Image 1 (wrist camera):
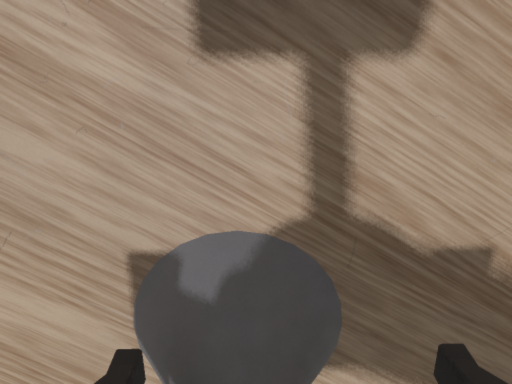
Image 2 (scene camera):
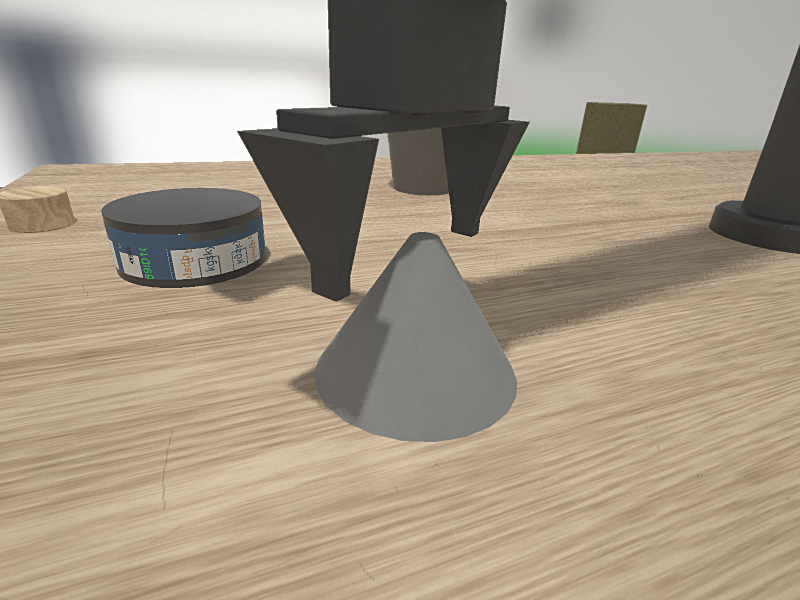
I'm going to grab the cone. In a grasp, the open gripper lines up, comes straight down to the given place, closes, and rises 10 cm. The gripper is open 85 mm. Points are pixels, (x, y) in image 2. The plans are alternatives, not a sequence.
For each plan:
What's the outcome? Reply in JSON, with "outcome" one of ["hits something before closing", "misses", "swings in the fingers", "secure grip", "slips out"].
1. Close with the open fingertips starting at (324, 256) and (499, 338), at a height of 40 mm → {"outcome": "slips out"}
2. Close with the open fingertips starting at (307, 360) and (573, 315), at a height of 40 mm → {"outcome": "misses"}
